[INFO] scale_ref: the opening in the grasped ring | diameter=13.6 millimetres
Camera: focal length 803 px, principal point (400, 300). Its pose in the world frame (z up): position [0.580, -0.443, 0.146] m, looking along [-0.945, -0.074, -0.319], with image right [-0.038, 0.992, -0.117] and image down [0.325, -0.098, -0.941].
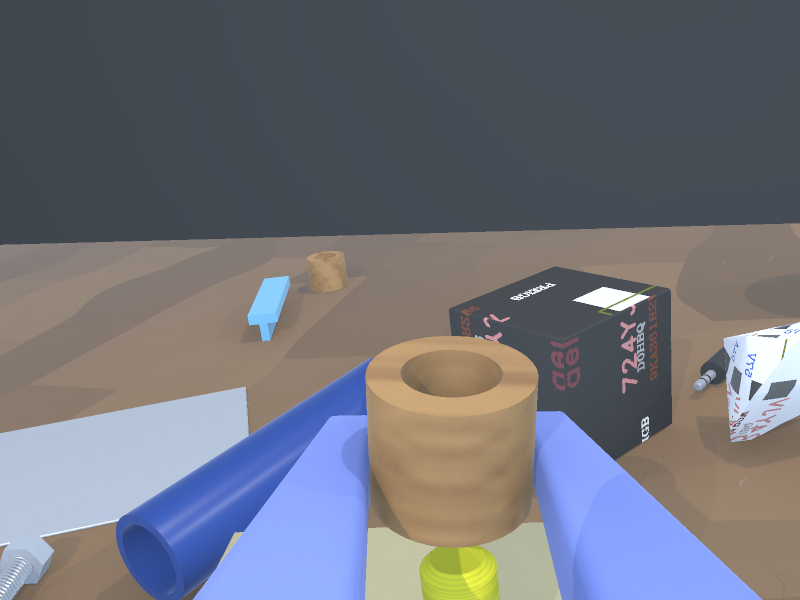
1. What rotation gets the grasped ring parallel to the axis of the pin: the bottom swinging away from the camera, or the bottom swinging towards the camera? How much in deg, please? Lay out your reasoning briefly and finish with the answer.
Bottom at (450, 495)
10 mm back along its center line: (451, 435)
If it were straight, that would be at (443, 433)
The difference has a component of 2.3 px towards the camera
At about 3.49 px/mm, that's 2.3 / 3.49 = 0.7 mm
Its back end leans asin(0.7 / 10) = 4° that way, so its bottom points away from the camera
Answer: Towards, 4°
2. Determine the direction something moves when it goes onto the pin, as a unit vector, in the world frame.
[0.00, 0.00, -1.00]
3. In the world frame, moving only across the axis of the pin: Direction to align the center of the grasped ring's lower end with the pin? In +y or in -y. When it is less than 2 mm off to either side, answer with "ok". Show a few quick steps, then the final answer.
Move right ≈ -0.1 mm, along [-0.04, 1.00, 0.00]
Move away from the camera ≈ 0.5 mm, along [-1.00, -0.04, 0.00]
y: -0.1 × 1.0 + 0.5 × -0.04 = -0.1 mm
Answer: ok
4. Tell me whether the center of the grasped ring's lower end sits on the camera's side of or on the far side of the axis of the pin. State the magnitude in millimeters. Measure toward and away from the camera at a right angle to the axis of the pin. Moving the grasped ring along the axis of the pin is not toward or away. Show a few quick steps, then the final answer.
Bottom at (450, 495), pin at (456, 556)
Gap along the axis ≈ 10.8 mm
Pushed straight on, it lands at (457, 558)
Its miss has a component of 2.1 px towards the camera
Scale that way ≈ 4.27 px/mm
Offset = 2.1 / 4.27 = 0.5 mm
Answer: Camera's side, 0.5 mm
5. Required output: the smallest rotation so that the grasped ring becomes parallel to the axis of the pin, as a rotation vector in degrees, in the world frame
[6, -4, 0]
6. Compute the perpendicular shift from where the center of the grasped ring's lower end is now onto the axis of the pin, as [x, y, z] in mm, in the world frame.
[-0.5, -0.1, 0.0]
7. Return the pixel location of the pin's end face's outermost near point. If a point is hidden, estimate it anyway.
(458, 574)
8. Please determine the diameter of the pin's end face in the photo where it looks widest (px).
54 px
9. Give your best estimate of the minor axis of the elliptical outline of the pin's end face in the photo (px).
34 px
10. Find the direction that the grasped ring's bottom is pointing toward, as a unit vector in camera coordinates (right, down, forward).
[0.02, 0.92, 0.38]
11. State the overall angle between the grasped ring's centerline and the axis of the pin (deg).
7°
